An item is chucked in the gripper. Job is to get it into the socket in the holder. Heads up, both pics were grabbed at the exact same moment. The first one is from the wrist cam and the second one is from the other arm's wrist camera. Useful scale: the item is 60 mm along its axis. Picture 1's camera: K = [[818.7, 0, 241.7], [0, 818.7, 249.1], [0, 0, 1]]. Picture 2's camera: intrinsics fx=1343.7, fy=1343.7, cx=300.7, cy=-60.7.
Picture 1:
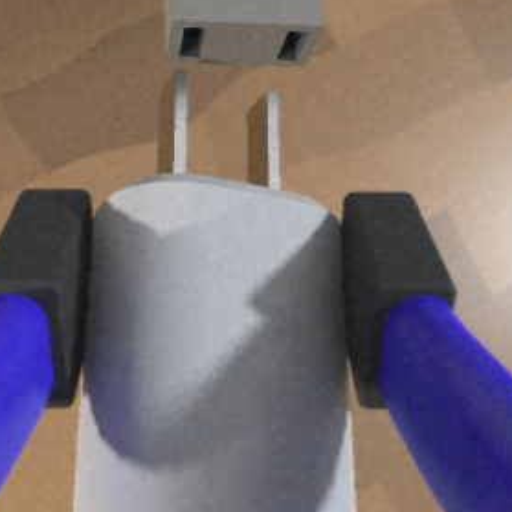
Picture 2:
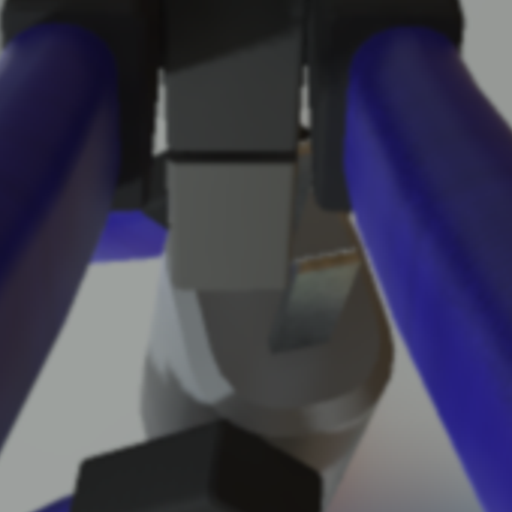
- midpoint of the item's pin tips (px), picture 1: (218,90)
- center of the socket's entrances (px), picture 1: (242,44)
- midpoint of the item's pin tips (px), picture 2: (308,202)
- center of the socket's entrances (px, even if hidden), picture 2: (232,203)
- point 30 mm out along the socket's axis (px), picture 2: (230,362)
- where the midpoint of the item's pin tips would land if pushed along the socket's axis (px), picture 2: (309,185)
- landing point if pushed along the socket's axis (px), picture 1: (217,71)
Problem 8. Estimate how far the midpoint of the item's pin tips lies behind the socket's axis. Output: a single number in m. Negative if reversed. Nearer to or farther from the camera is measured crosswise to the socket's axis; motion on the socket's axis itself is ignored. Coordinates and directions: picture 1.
0.007
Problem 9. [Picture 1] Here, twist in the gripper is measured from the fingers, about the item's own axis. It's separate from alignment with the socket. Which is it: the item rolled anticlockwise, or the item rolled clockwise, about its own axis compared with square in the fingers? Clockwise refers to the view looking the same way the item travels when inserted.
clockwise
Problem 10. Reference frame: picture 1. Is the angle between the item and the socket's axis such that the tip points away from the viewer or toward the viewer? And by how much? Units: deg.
7° away
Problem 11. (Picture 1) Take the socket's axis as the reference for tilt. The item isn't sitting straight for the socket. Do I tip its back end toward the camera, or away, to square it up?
Away
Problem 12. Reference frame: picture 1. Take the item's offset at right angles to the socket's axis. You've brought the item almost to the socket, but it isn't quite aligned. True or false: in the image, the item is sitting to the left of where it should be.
True
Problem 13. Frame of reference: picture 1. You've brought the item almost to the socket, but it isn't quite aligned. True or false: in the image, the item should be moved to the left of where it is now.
False
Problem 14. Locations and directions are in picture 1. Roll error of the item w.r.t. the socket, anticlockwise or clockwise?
clockwise
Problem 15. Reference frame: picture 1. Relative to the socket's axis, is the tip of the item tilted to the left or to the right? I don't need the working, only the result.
right
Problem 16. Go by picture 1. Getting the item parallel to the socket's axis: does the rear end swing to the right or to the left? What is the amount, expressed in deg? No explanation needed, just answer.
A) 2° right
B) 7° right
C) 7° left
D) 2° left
A
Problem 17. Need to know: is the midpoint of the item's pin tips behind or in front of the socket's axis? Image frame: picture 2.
behind
